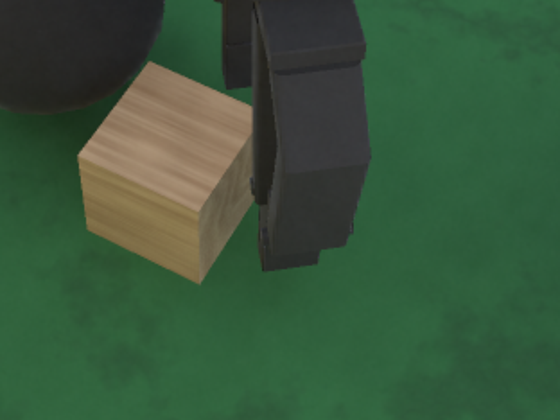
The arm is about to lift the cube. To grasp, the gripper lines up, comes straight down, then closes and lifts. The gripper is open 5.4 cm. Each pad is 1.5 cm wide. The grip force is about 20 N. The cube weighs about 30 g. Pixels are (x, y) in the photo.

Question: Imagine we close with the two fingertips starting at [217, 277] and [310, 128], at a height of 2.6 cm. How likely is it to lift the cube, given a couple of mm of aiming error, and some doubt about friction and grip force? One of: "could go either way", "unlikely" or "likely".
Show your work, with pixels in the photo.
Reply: Way in: clear.
Between the pads: nothing. They close 0.3 cm to the side of it.
Answer: unlikely
